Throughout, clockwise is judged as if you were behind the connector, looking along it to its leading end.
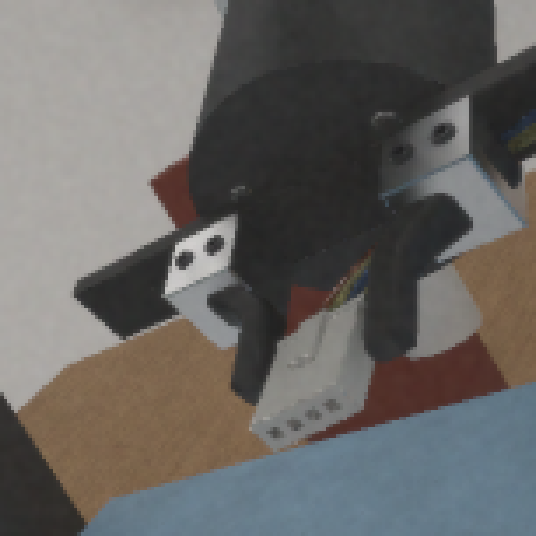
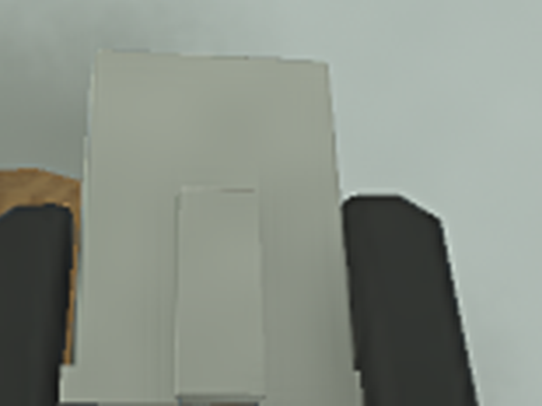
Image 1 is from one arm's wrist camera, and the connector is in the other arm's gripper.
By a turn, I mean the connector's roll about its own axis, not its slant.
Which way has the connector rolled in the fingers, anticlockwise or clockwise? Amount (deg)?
Clockwise, 8°
